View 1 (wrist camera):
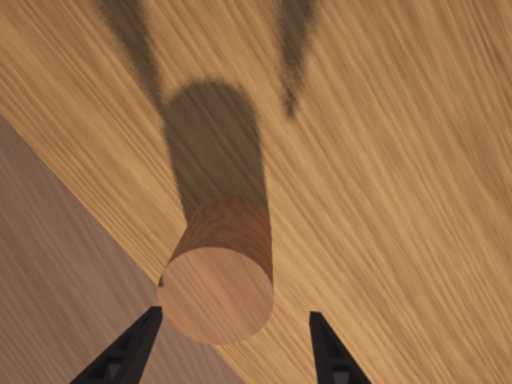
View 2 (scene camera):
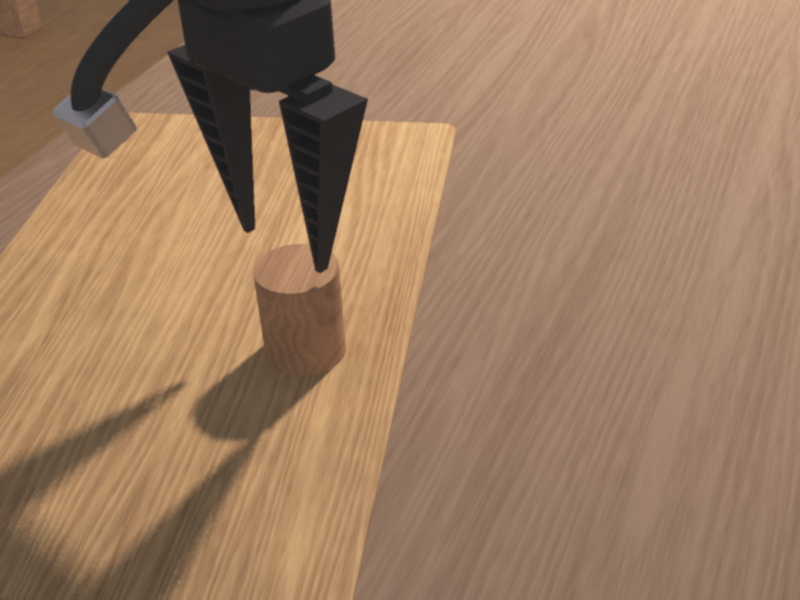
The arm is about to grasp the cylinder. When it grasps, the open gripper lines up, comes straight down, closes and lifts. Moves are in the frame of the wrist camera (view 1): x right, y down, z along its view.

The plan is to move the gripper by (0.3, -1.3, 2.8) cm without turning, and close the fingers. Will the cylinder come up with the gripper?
No.

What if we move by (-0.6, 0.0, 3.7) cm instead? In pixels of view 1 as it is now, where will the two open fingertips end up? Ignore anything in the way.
(171, 286) and (286, 289)

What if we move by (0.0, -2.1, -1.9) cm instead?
(147, 272) and (318, 278)

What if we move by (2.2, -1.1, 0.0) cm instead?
(216, 284) and (363, 289)

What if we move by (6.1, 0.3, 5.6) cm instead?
(294, 281) and (398, 284)
